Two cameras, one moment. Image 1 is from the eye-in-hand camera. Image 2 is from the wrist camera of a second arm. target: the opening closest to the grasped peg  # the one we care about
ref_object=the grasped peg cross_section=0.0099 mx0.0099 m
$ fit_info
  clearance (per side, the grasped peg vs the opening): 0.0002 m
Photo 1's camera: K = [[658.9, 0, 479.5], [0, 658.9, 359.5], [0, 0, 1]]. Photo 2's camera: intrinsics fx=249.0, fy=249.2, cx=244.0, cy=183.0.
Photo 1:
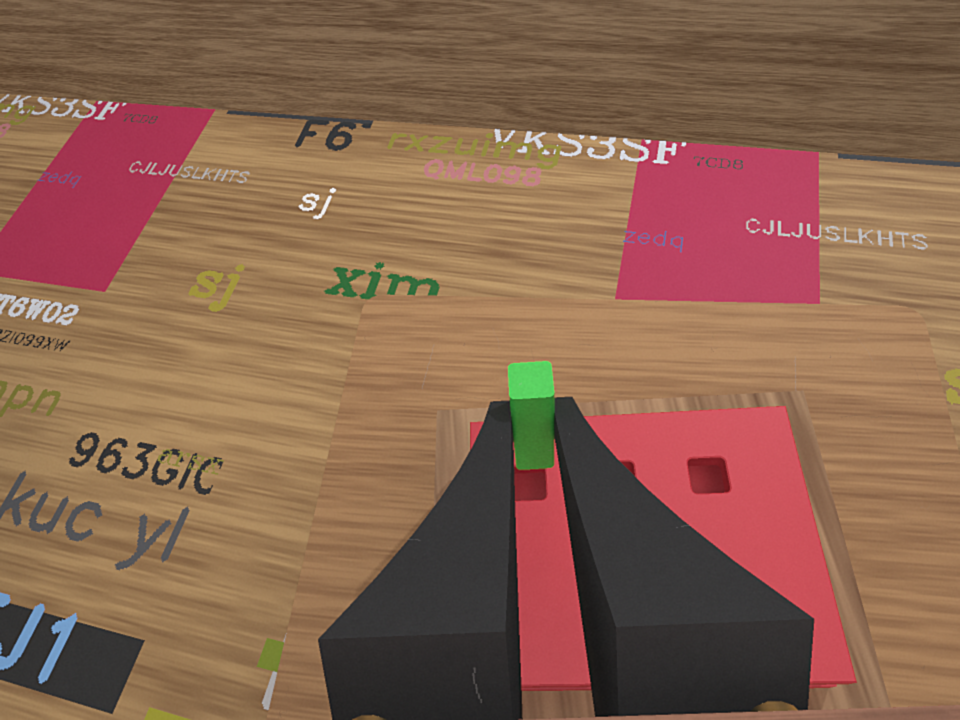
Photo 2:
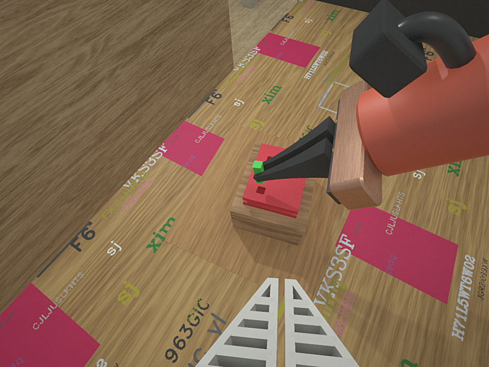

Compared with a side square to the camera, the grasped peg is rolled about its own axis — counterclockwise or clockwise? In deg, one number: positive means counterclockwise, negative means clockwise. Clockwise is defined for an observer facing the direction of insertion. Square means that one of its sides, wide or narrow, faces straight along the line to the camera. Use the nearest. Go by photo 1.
1

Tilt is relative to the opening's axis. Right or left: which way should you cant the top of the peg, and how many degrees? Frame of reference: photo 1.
Left, 2 degrees

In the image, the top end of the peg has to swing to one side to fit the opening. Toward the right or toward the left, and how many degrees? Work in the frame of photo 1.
Toward the left, 2°

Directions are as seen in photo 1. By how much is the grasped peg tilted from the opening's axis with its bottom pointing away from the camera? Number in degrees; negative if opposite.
-8

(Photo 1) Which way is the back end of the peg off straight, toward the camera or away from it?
Away from the camera, by 8°.

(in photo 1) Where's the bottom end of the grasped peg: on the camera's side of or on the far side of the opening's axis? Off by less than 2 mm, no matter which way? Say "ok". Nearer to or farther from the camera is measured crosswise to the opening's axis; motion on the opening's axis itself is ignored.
ok

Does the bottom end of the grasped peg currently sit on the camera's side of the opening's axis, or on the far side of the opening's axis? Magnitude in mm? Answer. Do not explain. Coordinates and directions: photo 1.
1.4 mm to the far side
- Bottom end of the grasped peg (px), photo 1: (534, 452)
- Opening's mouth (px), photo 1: (527, 482)
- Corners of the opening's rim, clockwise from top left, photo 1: (509, 466), (544, 464), (546, 499), (510, 500)
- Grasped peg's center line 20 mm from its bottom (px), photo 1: (532, 409)
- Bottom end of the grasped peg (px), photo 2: (260, 180)
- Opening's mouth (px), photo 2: (260, 190)
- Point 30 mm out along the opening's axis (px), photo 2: (261, 177)
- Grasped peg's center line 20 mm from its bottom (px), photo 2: (258, 170)
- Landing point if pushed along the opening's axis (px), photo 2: (260, 188)
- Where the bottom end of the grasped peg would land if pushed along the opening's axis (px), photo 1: (537, 476)
